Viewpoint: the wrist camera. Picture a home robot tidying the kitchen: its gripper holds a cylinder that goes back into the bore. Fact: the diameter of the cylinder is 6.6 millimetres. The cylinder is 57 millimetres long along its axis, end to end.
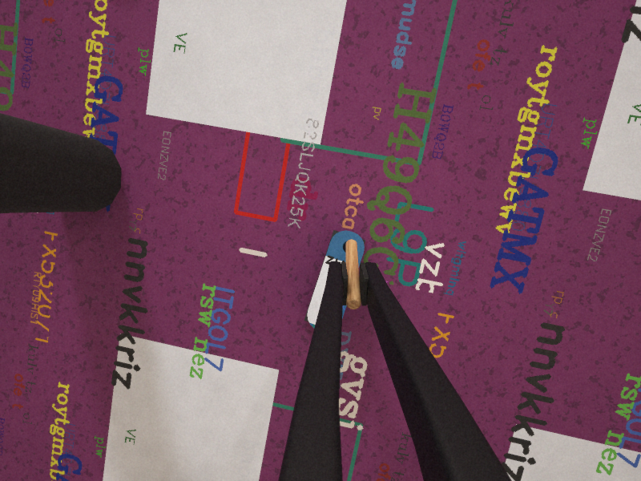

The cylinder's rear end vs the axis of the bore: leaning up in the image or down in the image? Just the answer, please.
Down
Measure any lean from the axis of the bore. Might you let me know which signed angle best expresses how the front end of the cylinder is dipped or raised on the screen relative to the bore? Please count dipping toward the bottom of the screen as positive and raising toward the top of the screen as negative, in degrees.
-34°
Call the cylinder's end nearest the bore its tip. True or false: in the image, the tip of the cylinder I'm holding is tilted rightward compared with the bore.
True
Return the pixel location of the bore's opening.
x=349, y=247
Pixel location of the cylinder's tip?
x=351, y=243
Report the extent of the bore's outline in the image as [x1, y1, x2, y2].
[343, 240, 355, 253]
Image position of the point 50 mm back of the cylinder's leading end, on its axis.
x=353, y=295
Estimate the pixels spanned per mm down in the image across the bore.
1.6
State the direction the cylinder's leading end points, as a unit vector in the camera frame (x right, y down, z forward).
[0.08, -0.49, 0.87]
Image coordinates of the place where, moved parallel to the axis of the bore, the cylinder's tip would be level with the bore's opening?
x=349, y=245
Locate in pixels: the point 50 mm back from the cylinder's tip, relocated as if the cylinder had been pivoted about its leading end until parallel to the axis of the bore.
x=359, y=233
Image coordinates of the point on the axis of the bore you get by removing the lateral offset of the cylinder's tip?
x=351, y=245
